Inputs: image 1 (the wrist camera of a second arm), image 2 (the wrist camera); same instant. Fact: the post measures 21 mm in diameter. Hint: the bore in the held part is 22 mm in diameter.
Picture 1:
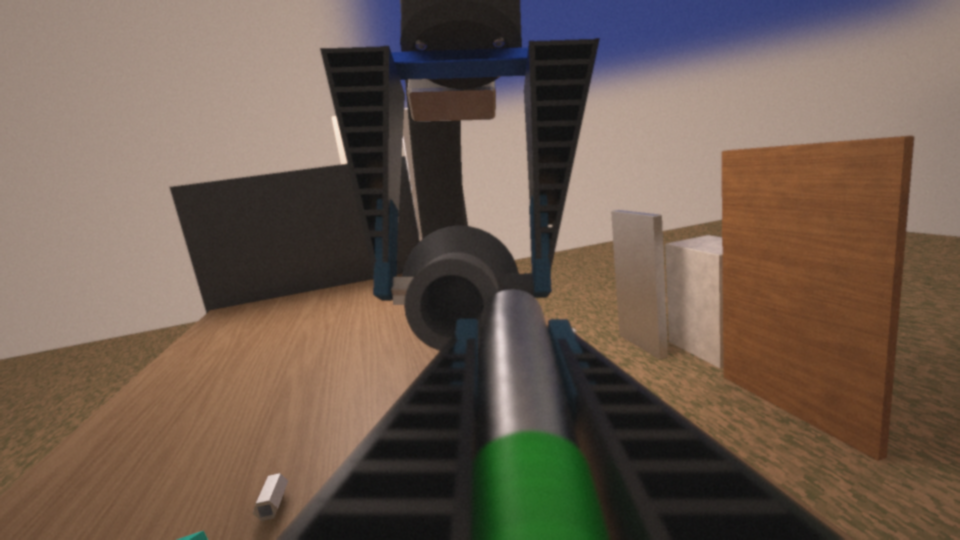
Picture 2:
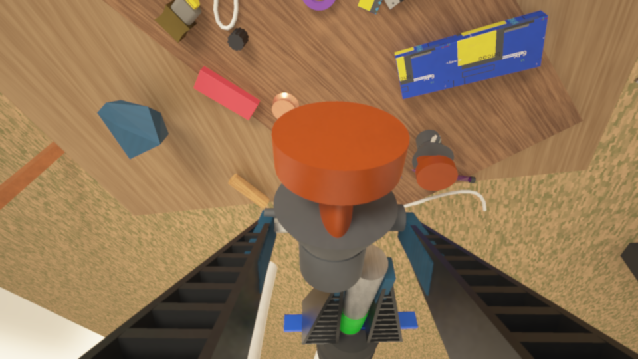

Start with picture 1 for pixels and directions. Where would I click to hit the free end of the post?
(512, 318)
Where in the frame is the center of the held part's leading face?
(451, 306)
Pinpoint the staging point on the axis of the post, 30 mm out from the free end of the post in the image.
(509, 287)
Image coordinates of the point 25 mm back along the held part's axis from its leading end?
(457, 293)
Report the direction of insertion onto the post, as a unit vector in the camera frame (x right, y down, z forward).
[-0.02, 0.32, -0.95]
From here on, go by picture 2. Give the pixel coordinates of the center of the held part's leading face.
(330, 264)
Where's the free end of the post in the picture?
(368, 261)
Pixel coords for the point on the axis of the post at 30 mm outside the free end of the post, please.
(378, 232)
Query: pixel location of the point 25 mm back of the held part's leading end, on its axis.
(333, 232)
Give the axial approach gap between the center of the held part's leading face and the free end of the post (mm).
3
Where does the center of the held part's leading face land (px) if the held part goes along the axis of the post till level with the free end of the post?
(330, 266)
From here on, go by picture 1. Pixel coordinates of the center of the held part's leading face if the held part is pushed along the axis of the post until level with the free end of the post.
(450, 310)
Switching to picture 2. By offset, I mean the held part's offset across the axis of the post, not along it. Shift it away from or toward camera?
Away
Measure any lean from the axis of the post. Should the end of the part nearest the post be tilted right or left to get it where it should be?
left
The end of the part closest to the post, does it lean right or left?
It leans right.
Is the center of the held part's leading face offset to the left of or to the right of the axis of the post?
left
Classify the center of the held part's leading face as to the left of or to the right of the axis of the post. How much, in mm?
19 mm left
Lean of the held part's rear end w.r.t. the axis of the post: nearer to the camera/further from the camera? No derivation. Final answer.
further
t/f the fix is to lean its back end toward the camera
true
